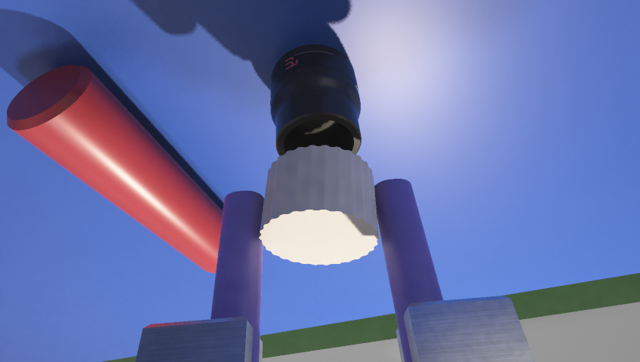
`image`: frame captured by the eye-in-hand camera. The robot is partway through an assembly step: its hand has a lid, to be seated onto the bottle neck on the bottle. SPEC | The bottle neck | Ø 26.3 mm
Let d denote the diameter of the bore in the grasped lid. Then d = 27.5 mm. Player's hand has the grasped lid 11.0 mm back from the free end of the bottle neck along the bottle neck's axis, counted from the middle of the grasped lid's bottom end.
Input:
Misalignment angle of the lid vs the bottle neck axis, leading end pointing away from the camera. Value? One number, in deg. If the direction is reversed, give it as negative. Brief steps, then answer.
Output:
If it were straight, the lid would be seen about 53° from end-on
It's seen about 53° from end-on
Its back end leans 53 - 53 = 0°
Final answer: 0

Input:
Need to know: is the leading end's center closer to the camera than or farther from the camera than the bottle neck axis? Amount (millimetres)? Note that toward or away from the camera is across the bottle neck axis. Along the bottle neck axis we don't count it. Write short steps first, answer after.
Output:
Leading end at (320, 180), bottle neck at (318, 145)
Gap along the axis ≈ 11.0 mm
Pushed straight on, it lands at (317, 152)
Its miss has a component of 6.6 px farther from the camera
Scale that way ≈ 2.18 px/mm
Offset = 6.6 / 2.18 = 3.0 mm
Final answer: 3.0 mm farther

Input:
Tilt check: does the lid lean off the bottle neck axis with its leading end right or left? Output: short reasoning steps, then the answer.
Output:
Leading end at (320, 180)
10 mm back along its center line: (319, 209)
If it were straight, that would be at (322, 209)
The difference has a component of 3.1 px left
At about 3.61 px/mm, that's 3.1 / 3.61 = 0.9 mm
Its back end leans asin(0.9 / 10) = 5° that way, so its leading end points right
Final answer: right

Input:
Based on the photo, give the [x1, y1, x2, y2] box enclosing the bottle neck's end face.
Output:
[277, 115, 360, 171]

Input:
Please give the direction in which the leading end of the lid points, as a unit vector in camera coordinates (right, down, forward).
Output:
[0.02, -0.80, 0.60]

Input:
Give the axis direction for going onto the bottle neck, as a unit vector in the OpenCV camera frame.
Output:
[-0.07, -0.79, 0.60]
